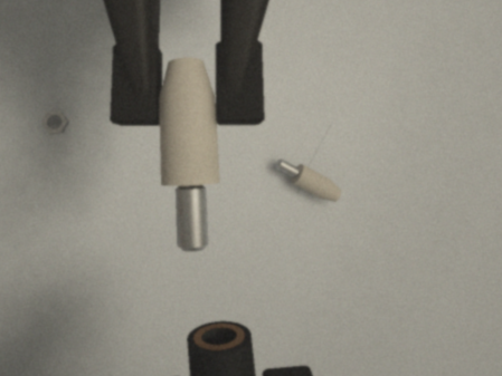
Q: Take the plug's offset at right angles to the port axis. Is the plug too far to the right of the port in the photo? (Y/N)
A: N
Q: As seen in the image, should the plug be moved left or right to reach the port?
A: Right
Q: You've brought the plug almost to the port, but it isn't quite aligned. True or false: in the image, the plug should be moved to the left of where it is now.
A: False
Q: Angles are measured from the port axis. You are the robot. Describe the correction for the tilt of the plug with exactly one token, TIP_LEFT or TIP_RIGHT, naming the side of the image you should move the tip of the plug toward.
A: TIP_RIGHT
